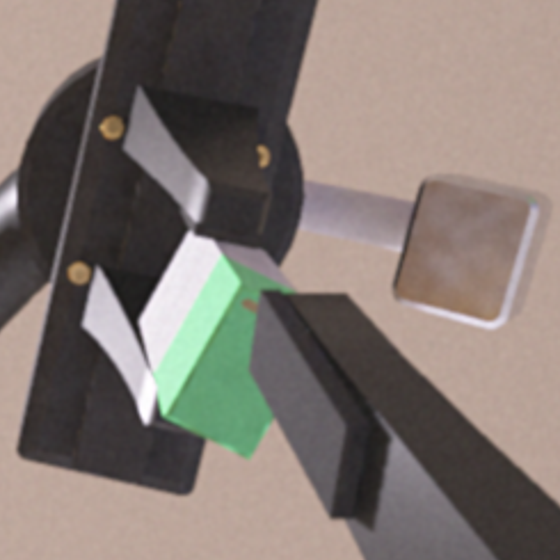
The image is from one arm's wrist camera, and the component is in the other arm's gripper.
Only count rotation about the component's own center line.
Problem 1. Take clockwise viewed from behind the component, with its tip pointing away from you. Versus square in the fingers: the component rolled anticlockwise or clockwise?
anticlockwise
